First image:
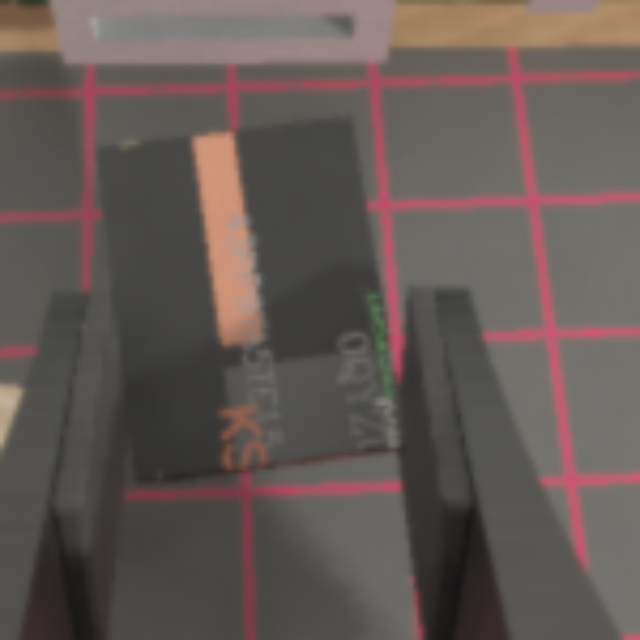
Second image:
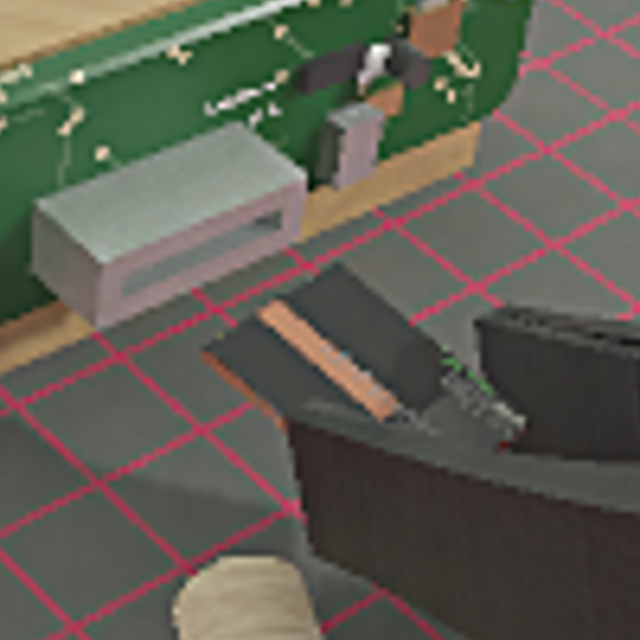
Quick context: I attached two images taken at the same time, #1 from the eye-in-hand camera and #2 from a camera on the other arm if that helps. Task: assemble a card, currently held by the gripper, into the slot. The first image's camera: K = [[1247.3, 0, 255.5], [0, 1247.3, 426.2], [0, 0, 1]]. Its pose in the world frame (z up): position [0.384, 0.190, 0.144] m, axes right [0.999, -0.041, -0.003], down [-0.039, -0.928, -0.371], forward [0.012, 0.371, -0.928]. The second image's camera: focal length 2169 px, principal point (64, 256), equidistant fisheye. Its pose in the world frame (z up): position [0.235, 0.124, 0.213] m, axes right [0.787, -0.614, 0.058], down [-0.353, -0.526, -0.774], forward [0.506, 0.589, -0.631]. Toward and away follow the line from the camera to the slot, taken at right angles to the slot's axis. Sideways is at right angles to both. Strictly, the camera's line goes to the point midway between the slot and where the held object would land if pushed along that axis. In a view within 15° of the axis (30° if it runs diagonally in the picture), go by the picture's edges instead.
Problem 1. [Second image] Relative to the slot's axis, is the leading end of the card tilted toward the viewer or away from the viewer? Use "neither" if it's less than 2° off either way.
Toward
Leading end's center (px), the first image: (223, 135)
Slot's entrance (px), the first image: (224, 27)
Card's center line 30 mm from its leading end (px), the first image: (268, 444)
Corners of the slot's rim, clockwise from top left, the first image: (90, 16), (356, 14), (353, 38), (95, 41)
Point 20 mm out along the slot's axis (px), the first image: (223, 204)
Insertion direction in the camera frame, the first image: [-0.01, -0.93, 0.37]
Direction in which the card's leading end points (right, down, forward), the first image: [-0.14, -0.96, 0.23]
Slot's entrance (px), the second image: (204, 252)
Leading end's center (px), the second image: (269, 307)
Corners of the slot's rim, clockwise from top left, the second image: (123, 276), (284, 207), (280, 229), (121, 299)
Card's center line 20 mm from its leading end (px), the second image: (390, 410)
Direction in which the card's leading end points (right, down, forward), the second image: [-0.67, -0.59, 0.44]
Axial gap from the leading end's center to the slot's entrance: 12.5 mm
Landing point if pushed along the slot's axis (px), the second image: (204, 251)
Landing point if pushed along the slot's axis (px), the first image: (224, 27)

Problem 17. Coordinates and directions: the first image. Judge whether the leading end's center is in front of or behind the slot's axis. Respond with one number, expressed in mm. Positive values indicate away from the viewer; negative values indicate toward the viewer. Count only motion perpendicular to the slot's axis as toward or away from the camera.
-0.1

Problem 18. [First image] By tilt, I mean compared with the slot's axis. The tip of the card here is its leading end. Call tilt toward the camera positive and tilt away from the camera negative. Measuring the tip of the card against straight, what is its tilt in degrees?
+8°

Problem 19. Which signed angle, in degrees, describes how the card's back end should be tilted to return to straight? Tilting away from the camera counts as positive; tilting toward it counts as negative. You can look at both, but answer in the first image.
-8°
